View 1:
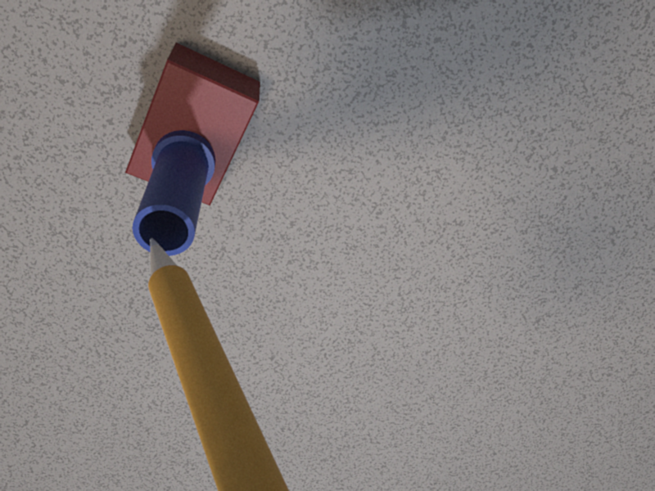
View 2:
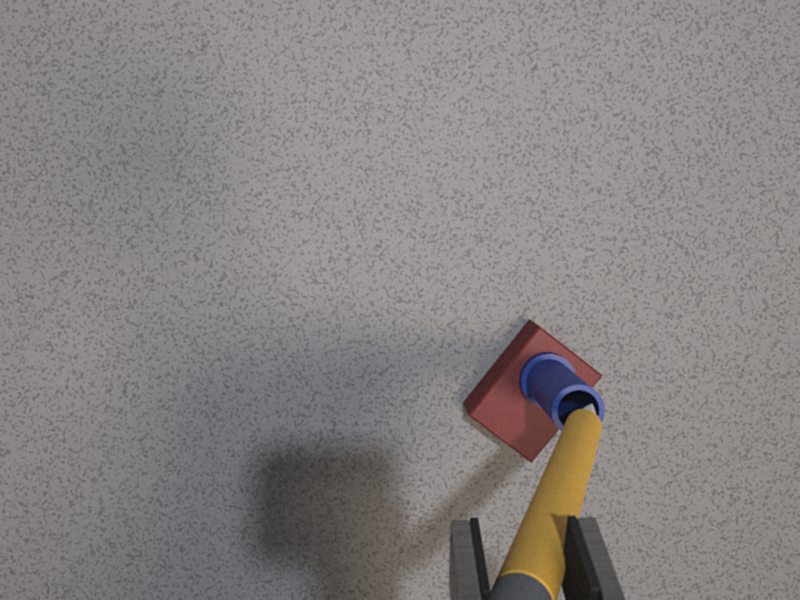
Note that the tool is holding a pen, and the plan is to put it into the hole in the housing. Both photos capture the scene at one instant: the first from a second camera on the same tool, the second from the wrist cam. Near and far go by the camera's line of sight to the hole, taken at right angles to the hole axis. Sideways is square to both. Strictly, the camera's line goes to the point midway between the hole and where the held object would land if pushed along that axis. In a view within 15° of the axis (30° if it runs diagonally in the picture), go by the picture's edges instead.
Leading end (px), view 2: x=591, y=405

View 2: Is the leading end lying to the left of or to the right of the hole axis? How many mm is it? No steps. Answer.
Right, 4.1 mm
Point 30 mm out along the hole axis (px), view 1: x=144, y=297

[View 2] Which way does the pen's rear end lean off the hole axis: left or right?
Left
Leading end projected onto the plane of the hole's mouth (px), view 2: x=591, y=404
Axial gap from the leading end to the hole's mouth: 0.3 mm
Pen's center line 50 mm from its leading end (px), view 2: x=574, y=453
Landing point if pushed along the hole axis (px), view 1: x=152, y=239

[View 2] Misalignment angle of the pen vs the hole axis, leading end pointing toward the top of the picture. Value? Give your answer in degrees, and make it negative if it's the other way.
0.5

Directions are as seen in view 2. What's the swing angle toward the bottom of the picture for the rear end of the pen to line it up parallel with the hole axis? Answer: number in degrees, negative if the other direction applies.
-0.5
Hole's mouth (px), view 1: x=163, y=231
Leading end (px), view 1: x=151, y=239
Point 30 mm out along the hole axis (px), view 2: x=606, y=438
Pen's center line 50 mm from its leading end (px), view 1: x=192, y=340
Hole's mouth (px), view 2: x=578, y=410

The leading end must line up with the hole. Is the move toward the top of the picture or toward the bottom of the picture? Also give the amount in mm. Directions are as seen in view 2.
Down, 1.9 mm

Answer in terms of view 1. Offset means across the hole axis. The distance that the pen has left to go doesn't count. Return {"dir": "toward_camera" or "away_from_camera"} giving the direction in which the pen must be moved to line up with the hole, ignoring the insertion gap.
{"dir": "toward_camera"}
